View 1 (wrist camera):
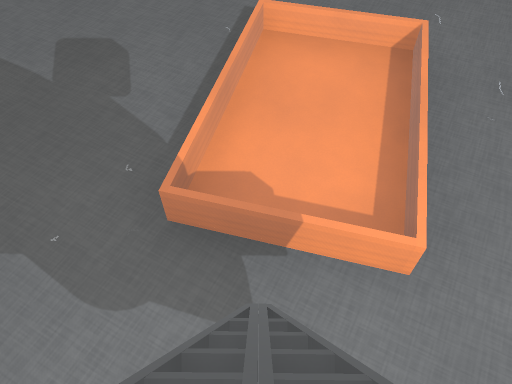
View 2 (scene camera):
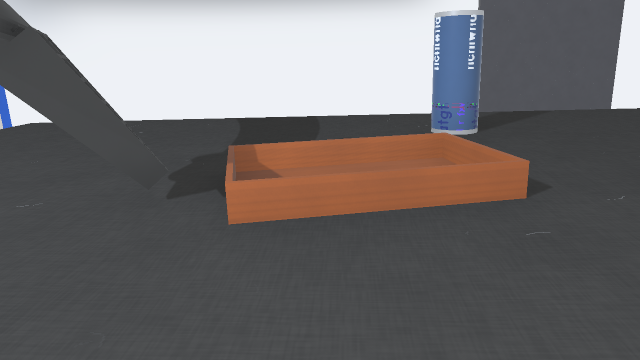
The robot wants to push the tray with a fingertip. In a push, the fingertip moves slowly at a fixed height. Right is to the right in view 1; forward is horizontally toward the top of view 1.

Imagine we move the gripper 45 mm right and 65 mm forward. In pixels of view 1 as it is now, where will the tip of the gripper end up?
(350, 192)

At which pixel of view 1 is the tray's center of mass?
(316, 112)

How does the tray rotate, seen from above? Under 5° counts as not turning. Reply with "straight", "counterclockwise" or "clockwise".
counterclockwise
